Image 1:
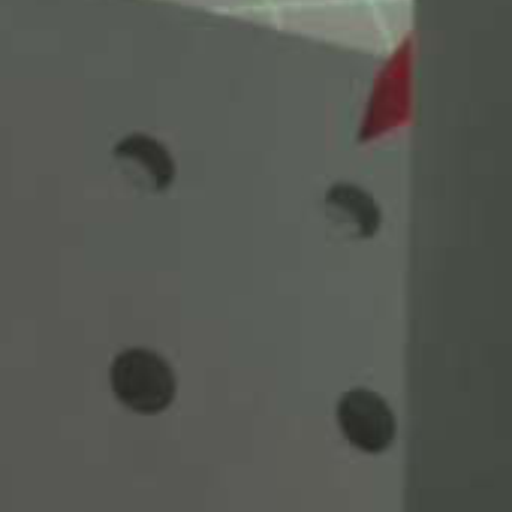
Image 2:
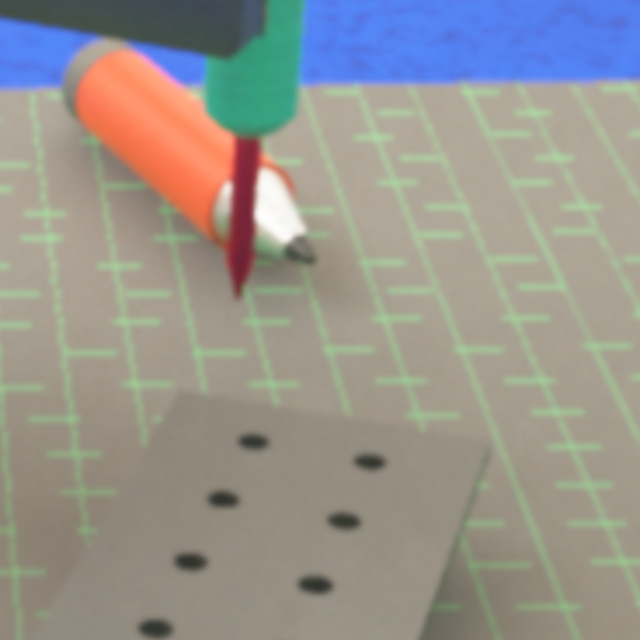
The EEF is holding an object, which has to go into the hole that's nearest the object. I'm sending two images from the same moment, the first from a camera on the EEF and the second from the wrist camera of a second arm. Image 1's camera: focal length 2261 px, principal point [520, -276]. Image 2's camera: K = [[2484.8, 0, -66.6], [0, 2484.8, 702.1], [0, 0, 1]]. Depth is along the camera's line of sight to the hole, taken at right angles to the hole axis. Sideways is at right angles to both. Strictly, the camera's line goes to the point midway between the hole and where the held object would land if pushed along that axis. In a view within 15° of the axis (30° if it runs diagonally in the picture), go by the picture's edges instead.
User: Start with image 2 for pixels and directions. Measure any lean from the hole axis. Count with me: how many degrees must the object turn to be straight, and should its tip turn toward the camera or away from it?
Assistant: 2 degrees, away from the camera.
